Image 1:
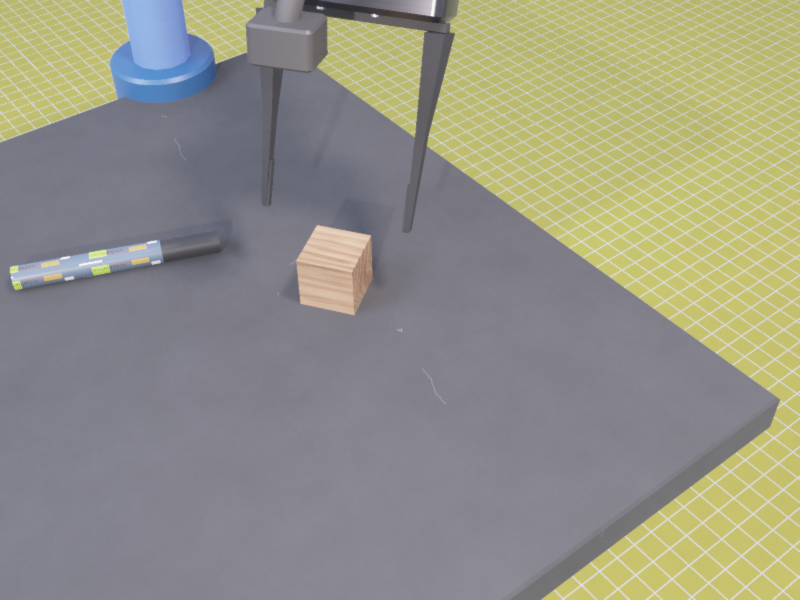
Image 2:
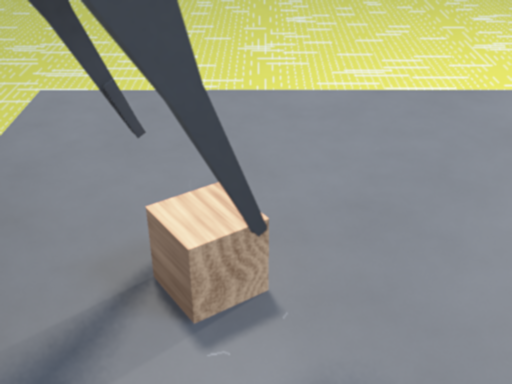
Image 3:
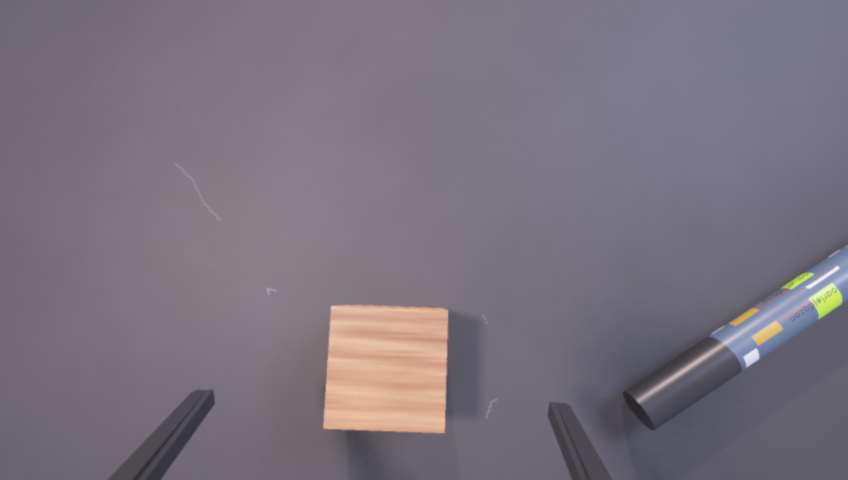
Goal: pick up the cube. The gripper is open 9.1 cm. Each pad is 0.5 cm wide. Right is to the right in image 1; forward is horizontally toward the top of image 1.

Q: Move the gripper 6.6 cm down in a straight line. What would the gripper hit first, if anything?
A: The table
